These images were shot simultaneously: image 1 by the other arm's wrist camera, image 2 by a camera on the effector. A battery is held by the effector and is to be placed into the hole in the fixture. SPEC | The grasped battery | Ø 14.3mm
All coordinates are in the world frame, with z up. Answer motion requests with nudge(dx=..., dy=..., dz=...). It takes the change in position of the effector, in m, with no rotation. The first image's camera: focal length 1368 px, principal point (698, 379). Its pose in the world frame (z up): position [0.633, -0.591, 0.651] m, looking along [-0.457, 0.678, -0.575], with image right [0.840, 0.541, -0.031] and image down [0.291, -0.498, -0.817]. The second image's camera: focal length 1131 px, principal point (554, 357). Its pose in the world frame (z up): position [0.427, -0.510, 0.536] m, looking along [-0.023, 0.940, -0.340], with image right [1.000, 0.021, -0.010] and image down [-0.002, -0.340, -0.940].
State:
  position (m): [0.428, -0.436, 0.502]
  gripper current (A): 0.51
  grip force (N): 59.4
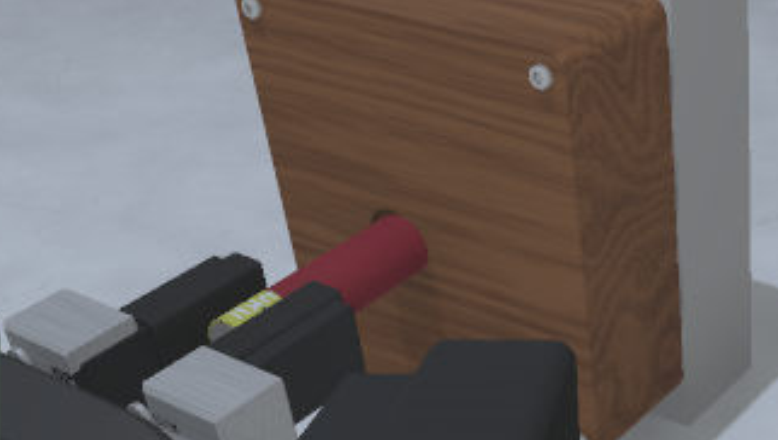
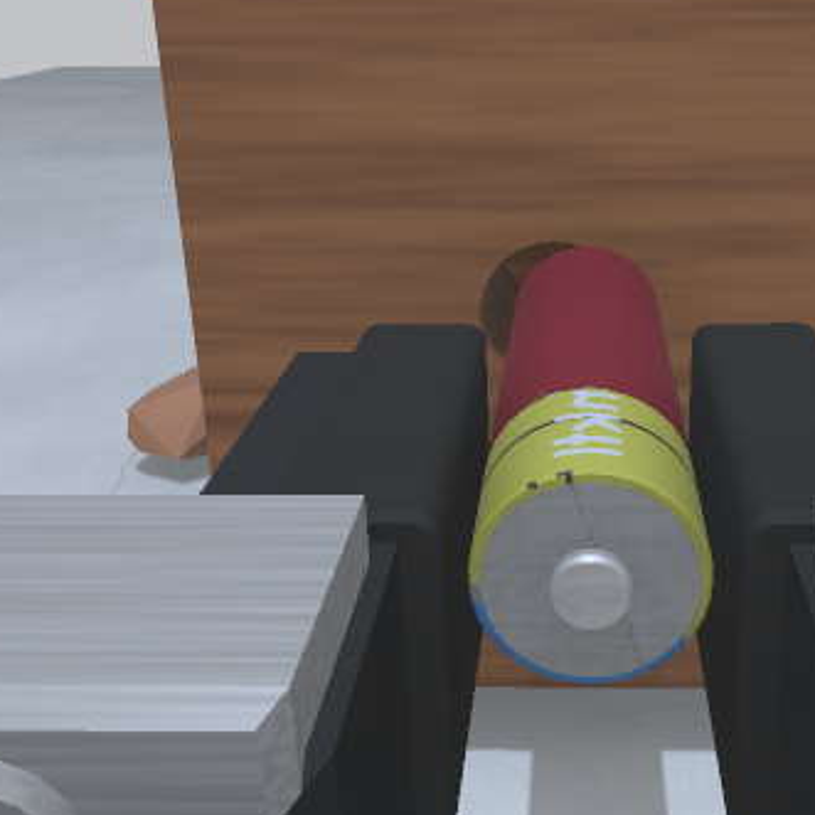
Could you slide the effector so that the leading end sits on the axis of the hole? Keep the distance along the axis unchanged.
nudge(dx=-0.003, dy=0.000, dz=0.000)
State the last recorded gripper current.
0.51 A
